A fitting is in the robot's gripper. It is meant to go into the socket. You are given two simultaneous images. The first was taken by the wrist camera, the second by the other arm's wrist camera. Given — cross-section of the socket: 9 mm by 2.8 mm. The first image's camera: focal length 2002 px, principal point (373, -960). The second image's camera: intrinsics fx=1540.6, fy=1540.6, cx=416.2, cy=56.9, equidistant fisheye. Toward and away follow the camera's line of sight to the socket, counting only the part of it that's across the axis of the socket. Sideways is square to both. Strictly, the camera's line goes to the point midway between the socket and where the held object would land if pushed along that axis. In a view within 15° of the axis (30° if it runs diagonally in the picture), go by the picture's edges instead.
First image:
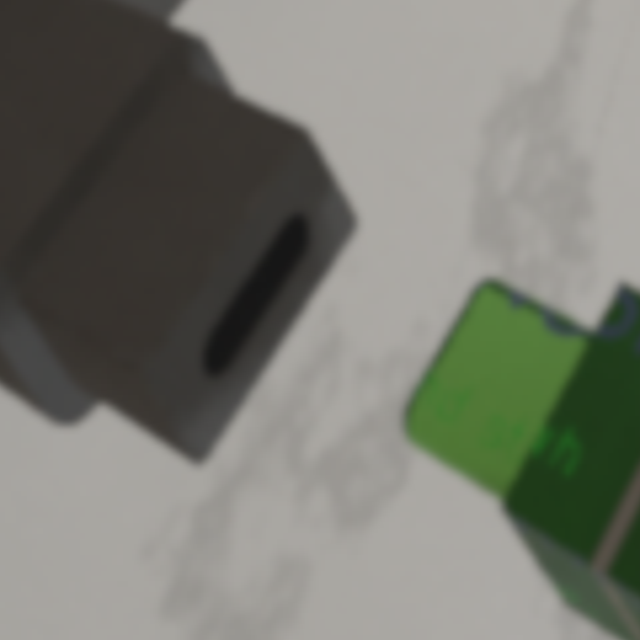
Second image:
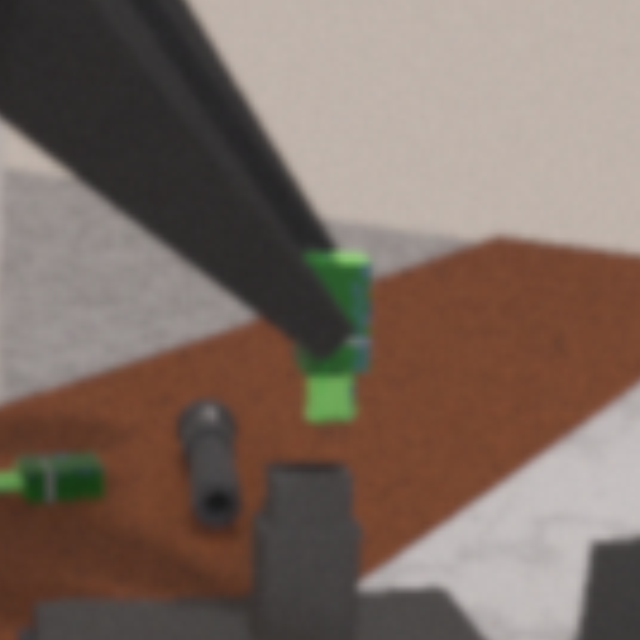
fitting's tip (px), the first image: (450, 356)
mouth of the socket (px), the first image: (258, 294)
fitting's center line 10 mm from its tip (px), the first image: (602, 445)
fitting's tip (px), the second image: (330, 419)
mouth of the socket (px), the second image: (309, 468)
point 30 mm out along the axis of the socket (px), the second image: (317, 309)
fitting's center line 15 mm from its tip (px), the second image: (332, 338)
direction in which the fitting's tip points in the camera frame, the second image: [-0.03, 1.00, 0.07]
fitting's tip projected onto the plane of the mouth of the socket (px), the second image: (328, 472)
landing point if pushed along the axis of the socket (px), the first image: (308, 280)
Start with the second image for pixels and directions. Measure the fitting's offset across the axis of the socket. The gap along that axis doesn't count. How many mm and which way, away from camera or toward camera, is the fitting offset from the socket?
2 mm toward the camera.
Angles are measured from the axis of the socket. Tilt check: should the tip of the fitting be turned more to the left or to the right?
left
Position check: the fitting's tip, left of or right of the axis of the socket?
right
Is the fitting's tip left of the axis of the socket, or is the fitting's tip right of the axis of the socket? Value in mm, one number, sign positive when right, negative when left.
3
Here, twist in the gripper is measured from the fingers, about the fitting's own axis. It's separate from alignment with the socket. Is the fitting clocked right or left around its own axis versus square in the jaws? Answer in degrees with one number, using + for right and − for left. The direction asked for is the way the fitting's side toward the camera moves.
29
